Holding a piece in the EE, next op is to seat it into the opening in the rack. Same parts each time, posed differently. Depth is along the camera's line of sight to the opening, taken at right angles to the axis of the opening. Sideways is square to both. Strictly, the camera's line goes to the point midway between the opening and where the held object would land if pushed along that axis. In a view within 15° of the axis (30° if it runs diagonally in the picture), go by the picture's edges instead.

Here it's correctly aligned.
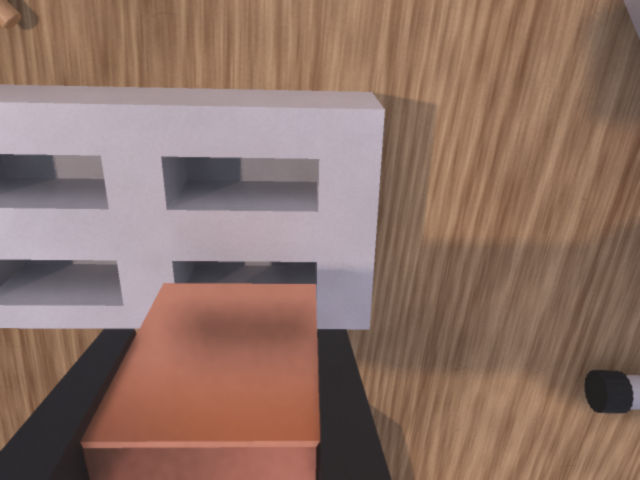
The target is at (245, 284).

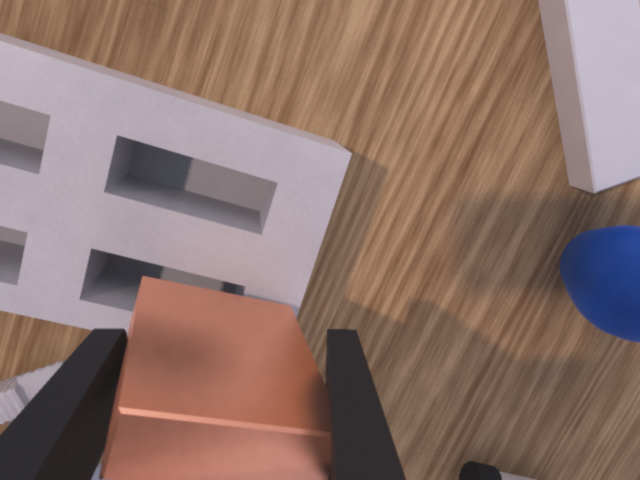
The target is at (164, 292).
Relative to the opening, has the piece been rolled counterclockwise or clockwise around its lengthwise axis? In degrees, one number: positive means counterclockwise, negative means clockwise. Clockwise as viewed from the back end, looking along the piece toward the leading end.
0
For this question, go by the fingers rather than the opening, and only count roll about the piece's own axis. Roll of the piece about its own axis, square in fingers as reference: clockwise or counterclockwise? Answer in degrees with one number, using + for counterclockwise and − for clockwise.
-18
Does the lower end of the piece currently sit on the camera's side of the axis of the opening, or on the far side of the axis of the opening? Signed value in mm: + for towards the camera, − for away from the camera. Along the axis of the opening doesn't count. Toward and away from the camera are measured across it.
-1
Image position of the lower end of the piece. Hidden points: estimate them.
(212, 313)
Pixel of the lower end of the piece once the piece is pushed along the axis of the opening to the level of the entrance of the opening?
(213, 307)

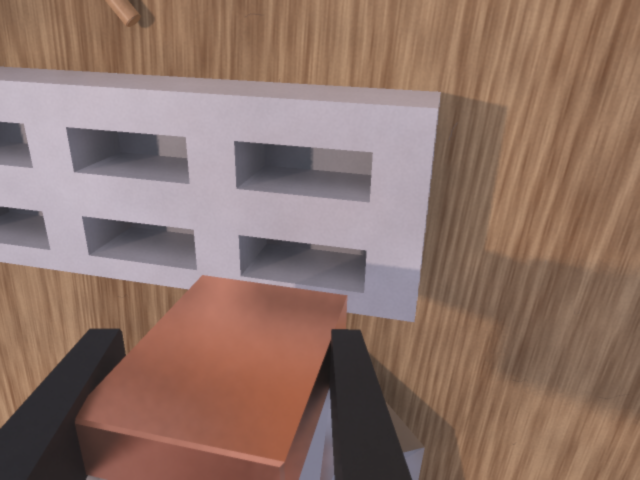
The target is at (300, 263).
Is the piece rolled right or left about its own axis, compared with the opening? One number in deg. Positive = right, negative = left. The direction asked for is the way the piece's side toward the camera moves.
0
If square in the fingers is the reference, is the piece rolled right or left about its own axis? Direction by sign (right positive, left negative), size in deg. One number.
0
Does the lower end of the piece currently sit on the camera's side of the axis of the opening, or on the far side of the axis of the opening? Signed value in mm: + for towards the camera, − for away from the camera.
0
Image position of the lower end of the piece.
(274, 305)
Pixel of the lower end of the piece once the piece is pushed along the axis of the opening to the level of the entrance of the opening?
(300, 262)

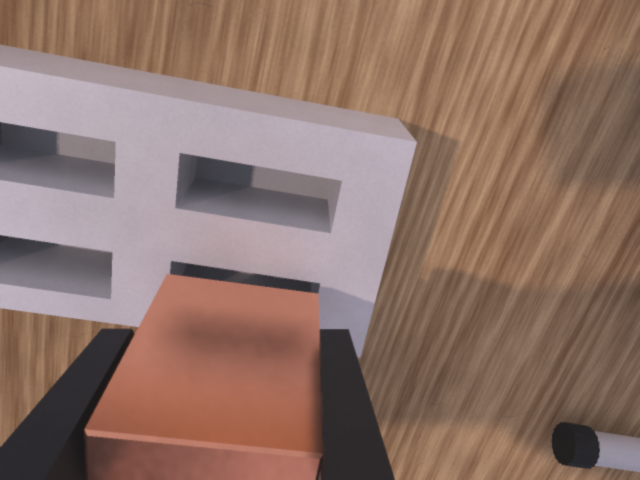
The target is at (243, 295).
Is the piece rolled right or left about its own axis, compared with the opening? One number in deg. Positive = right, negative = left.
-1
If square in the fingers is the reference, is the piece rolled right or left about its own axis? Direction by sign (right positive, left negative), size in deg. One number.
8
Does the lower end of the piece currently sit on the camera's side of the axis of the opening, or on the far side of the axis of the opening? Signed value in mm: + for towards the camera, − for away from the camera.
0
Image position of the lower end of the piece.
(241, 304)
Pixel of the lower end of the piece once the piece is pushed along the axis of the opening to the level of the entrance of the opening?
(243, 294)

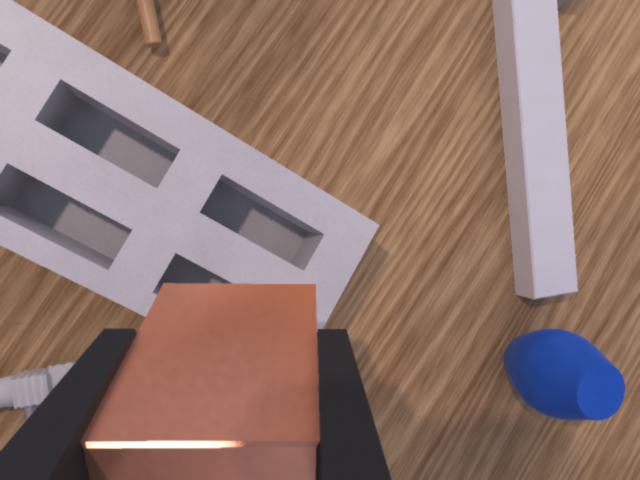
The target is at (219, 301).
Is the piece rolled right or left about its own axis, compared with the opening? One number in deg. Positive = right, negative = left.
-32
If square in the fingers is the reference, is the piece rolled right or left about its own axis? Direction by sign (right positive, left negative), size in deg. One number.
0
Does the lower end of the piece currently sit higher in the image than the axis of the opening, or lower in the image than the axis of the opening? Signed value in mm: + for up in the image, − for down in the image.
5
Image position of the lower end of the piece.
(241, 304)
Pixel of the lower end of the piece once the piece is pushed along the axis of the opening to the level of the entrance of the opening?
(230, 285)

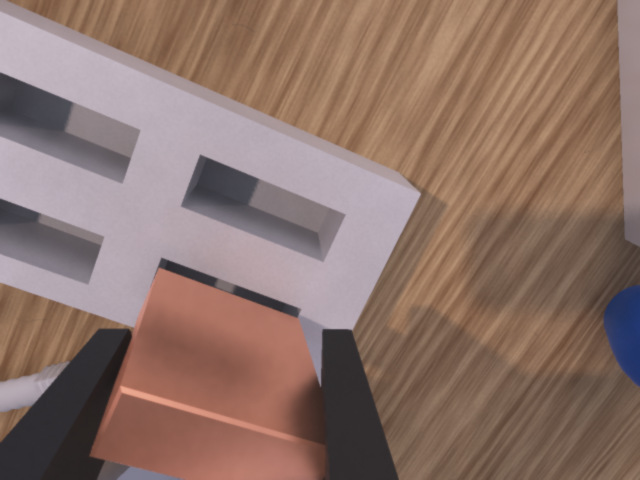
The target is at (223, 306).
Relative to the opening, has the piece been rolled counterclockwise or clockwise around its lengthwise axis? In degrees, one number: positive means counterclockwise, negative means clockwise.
-2
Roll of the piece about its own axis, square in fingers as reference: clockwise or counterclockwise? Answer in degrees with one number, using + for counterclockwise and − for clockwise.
-25
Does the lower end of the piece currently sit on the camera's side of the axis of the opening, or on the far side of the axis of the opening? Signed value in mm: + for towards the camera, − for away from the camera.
0
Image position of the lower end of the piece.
(221, 315)
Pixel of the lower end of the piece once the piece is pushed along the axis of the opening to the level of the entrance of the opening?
(223, 306)

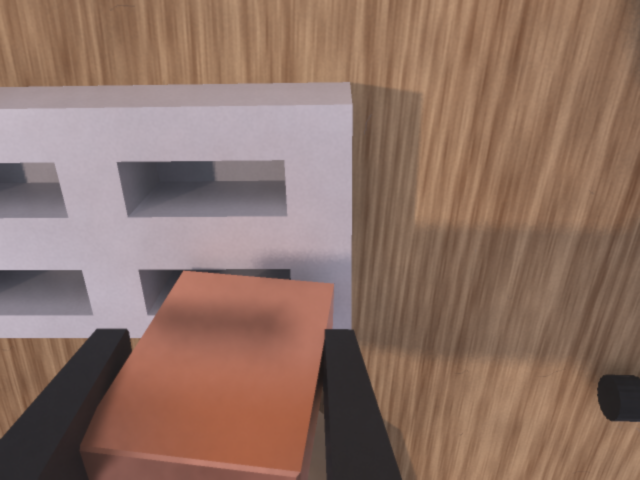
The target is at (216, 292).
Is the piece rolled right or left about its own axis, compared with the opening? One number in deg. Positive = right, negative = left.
2
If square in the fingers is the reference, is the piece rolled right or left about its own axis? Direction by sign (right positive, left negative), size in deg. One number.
0
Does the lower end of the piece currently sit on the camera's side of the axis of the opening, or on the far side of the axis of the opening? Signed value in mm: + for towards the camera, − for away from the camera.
5
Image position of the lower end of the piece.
(259, 296)
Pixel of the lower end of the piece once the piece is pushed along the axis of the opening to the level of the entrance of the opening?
(261, 290)

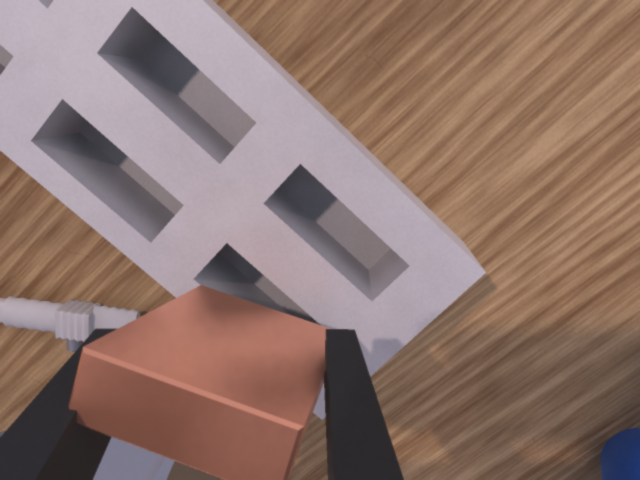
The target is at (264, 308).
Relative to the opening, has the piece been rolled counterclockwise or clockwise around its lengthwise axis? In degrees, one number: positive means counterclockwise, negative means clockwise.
27
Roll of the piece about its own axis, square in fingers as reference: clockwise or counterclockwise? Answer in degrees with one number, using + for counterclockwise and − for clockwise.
-16
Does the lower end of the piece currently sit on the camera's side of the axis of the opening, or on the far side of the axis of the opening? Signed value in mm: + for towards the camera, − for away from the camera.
-2
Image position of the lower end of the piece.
(263, 330)
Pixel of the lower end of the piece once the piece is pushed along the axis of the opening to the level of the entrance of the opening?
(267, 318)
